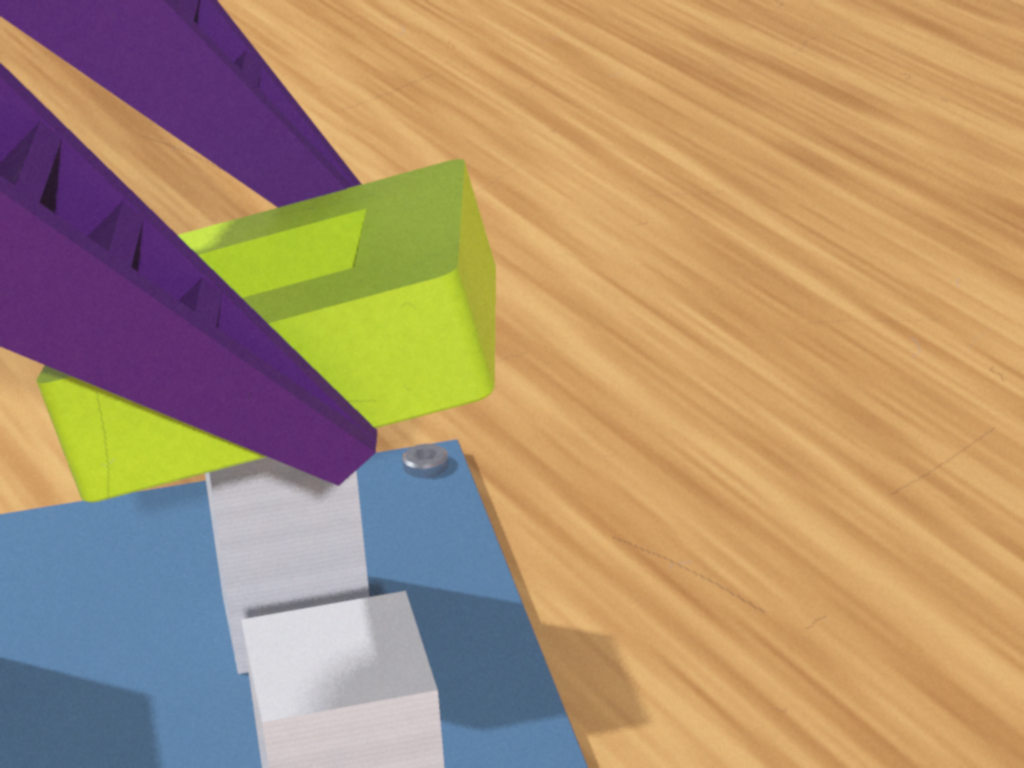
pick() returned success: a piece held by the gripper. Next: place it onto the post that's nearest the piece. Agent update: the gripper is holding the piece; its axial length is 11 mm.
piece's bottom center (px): (303, 376)
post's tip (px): (336, 654)
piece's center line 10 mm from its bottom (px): (269, 274)
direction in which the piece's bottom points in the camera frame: [0.27, 0.90, 0.34]
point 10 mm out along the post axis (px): (326, 567)
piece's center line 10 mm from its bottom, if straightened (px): (292, 278)
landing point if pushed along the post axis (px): (332, 626)
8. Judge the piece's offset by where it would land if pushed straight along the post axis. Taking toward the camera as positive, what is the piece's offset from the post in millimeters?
-4.4 mm
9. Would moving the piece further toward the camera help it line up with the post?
Yes
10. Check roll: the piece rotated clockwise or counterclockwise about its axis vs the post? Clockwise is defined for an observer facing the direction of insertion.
clockwise
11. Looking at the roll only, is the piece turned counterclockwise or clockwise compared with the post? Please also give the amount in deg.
11° clockwise
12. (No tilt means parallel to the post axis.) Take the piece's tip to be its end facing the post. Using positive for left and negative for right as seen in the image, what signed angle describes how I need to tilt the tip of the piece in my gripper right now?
11°
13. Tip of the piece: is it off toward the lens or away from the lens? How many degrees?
Toward the lens, 11°
